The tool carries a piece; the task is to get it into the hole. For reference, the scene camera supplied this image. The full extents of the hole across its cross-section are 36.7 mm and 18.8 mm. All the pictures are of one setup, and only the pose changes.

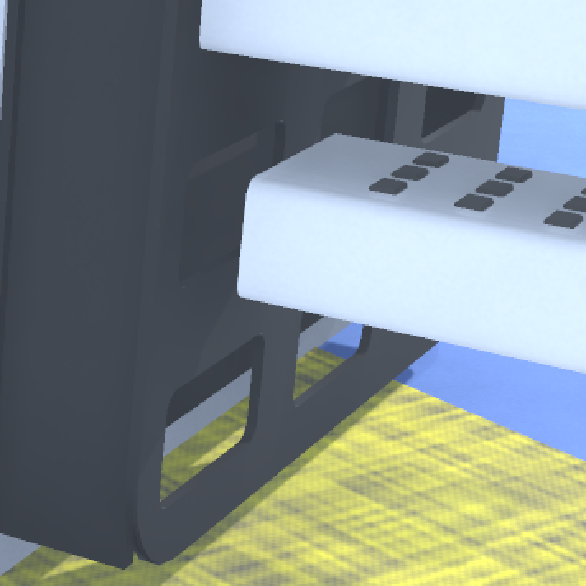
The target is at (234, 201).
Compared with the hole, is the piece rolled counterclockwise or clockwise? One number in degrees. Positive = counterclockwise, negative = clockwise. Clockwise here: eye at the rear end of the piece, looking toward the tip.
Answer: 0

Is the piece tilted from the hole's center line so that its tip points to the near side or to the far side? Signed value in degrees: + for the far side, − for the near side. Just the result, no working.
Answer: 0

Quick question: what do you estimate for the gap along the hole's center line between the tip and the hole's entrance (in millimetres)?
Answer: 9

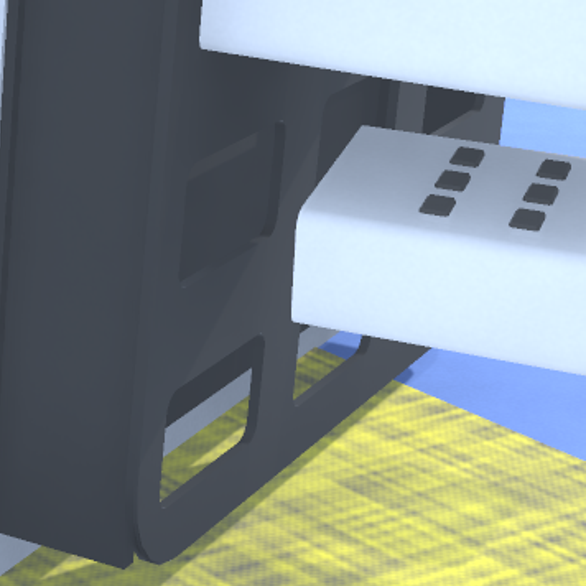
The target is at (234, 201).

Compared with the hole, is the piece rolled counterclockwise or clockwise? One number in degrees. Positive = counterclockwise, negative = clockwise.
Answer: +9

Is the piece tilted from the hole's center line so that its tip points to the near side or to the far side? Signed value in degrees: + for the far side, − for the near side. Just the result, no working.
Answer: -6

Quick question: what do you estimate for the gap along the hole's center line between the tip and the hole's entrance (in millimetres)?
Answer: 15

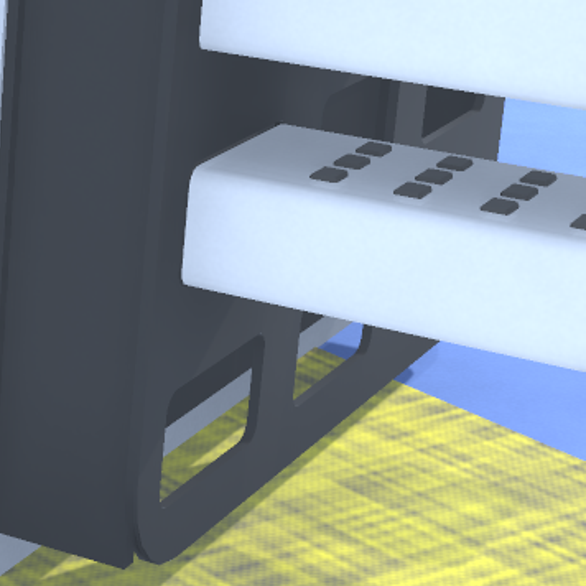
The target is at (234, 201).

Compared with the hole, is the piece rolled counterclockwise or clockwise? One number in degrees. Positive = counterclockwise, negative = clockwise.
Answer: 0

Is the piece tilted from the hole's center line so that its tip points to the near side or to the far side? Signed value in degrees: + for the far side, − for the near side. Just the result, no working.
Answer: 0

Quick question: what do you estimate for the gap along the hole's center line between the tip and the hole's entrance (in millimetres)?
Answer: 0

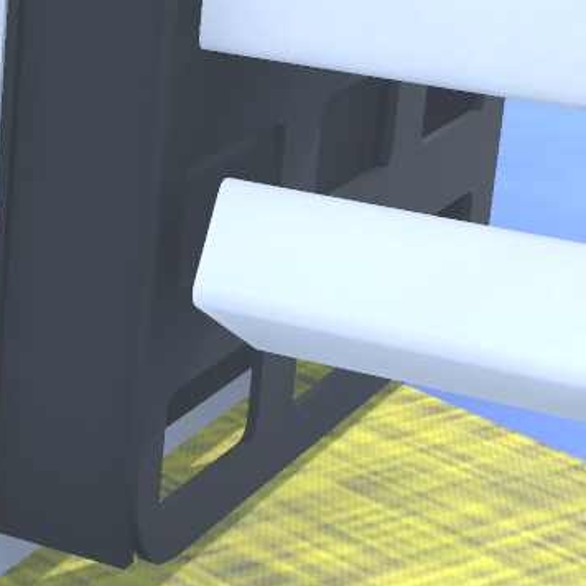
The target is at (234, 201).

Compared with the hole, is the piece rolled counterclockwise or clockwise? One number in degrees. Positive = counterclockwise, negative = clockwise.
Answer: -28

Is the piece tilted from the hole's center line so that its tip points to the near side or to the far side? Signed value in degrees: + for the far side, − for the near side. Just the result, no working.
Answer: -2

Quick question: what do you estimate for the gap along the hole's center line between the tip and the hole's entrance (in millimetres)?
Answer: 11
